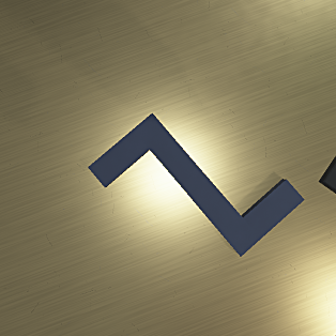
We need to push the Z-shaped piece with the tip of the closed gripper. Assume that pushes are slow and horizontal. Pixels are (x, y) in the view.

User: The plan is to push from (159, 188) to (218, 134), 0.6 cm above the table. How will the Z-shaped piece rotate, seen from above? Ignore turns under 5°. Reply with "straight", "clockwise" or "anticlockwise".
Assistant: clockwise
